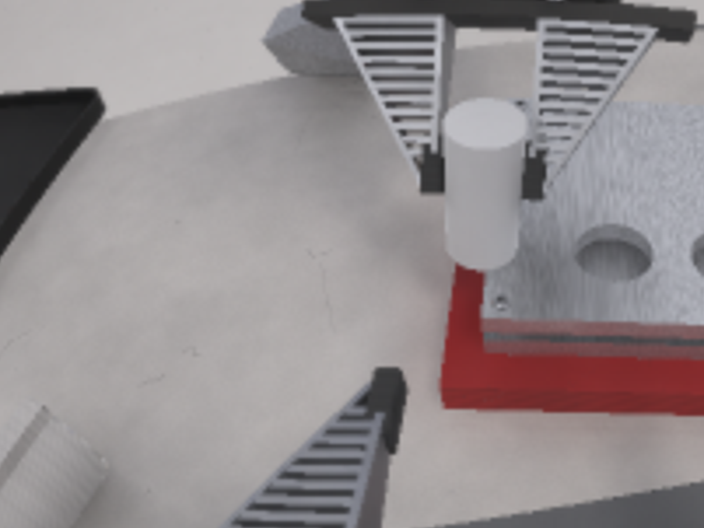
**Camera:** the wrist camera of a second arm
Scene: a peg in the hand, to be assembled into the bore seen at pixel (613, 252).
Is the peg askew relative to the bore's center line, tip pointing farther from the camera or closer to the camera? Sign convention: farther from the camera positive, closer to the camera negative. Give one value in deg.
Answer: +1

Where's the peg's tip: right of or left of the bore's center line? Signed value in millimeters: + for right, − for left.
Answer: -39.8

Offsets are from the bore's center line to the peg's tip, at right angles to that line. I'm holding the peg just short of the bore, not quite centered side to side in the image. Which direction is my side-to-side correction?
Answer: Rightward.

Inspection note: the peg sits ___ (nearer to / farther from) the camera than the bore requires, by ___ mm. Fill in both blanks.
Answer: Farther from, 2.8 mm

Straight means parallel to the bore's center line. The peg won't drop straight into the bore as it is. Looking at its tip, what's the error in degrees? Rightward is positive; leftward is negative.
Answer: -5°

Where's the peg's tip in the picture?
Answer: (482, 243)

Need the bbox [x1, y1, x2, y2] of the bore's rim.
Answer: [574, 224, 653, 282]

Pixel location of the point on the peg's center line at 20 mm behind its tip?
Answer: (483, 196)

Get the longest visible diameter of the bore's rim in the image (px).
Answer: 80

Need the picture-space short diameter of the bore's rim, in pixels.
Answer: 58

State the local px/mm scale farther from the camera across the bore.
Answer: 2.4

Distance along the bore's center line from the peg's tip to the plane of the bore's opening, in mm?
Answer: 1.1 mm

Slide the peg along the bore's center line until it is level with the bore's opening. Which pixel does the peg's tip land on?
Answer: (482, 245)
